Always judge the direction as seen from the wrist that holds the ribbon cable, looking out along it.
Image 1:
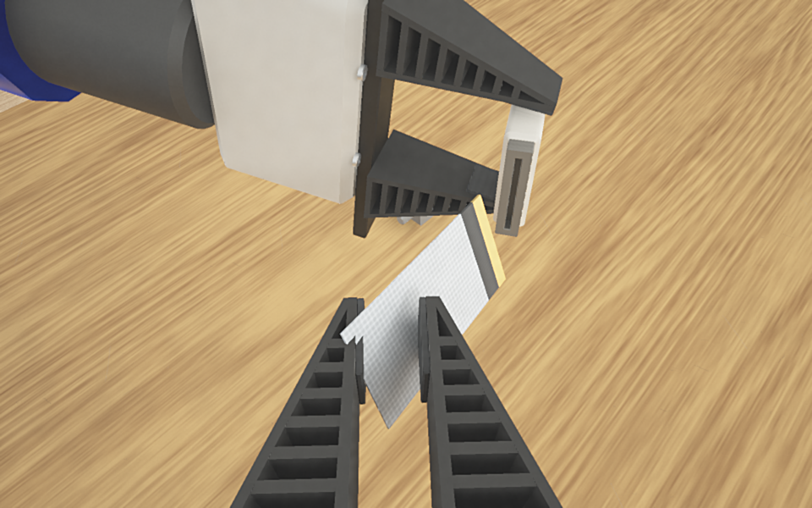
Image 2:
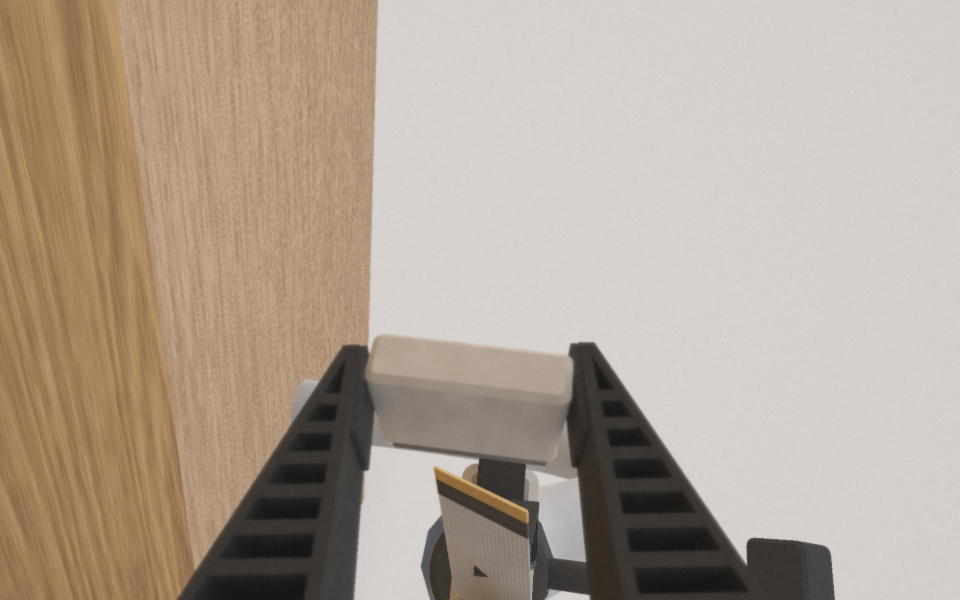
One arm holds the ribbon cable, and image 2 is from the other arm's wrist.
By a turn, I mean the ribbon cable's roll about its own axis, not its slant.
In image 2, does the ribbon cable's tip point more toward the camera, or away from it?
Toward
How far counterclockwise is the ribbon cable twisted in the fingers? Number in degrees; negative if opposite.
24
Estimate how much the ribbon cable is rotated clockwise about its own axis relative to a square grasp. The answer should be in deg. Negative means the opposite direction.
-24
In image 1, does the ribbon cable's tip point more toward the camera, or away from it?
Away
